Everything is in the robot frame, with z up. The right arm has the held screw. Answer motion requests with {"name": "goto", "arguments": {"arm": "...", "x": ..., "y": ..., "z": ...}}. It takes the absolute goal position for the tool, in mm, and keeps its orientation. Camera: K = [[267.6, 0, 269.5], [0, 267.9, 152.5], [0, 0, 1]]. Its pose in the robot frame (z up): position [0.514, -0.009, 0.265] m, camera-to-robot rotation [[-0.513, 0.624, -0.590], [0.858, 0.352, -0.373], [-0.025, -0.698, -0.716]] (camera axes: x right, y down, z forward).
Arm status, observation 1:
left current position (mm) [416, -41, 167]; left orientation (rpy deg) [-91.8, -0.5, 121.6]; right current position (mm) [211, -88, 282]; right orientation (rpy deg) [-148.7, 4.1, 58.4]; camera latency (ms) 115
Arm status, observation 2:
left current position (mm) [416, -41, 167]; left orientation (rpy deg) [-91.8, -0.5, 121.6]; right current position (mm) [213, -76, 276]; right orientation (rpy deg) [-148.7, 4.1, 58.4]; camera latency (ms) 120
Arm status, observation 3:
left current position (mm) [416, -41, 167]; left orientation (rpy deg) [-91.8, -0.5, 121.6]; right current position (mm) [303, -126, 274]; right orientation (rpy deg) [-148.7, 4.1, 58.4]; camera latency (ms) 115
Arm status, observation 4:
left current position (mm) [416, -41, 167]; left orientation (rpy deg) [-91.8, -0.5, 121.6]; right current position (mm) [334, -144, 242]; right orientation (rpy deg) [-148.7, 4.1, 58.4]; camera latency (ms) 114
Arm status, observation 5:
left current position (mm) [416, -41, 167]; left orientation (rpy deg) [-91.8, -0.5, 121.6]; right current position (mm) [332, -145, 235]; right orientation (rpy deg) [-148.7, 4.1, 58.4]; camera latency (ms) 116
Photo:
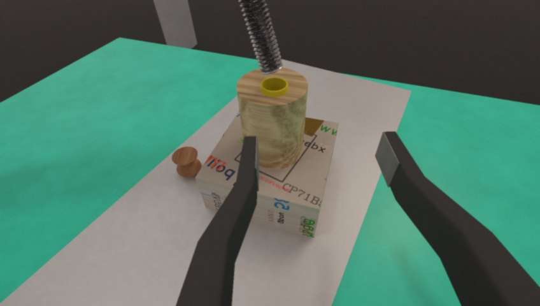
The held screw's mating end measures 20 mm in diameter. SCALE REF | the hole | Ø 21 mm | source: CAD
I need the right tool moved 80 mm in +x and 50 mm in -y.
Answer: {"name": "goto", "arguments": {"arm": "right", "x": 412, "y": -195, "z": 235}}
